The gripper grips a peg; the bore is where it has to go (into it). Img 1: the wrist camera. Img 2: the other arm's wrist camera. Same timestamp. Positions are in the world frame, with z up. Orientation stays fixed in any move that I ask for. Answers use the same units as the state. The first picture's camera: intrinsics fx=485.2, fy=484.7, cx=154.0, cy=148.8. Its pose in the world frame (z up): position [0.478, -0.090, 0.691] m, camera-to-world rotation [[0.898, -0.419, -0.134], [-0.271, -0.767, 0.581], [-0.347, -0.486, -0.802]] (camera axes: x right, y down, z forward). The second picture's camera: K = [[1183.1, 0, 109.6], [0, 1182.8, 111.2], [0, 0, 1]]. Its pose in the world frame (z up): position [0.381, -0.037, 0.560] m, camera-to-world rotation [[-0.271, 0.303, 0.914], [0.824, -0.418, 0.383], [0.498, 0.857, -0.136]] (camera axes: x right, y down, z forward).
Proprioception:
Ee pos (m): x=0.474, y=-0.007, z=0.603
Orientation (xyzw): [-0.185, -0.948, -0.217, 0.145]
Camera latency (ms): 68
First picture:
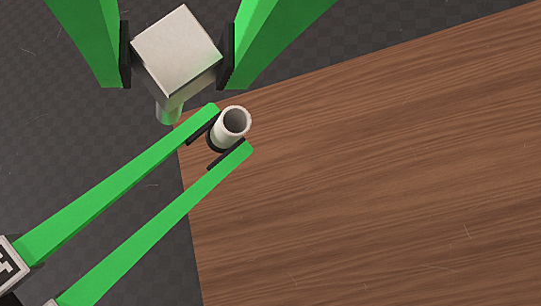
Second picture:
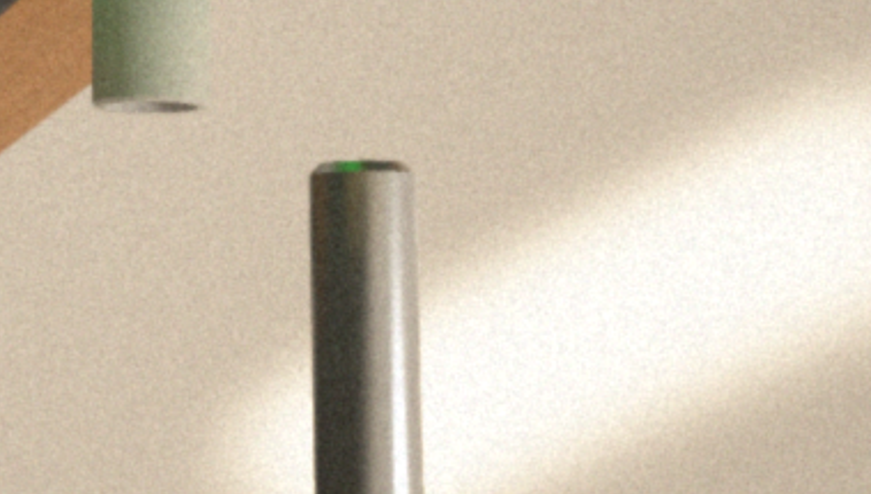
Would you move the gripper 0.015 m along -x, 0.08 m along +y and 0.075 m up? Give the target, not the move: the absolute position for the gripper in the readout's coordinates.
x=0.459, y=0.073, z=0.678
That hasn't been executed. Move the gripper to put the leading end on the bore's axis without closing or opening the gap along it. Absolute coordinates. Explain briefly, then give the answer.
Now at x=0.474, y=-0.007, z=0.603
Move by x=0.021, y=-0.008, z=-0.009
x: 0.474 + 0.021 = 0.495
y: -0.007 - 0.008 = -0.015
z: 0.603 - 0.009 = 0.594
Final answer: x=0.495, y=-0.015, z=0.594
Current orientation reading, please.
[-0.185, -0.948, -0.217, 0.145]
